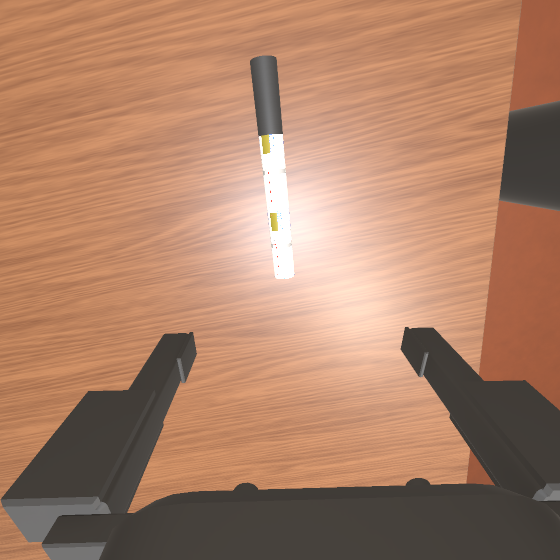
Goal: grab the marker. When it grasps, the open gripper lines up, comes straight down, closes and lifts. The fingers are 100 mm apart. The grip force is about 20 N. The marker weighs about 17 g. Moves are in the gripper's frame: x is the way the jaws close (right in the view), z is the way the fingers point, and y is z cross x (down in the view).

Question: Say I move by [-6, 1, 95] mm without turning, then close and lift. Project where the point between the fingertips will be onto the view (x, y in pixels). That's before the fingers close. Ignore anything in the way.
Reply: [282, 270]

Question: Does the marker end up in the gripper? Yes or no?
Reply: Yes
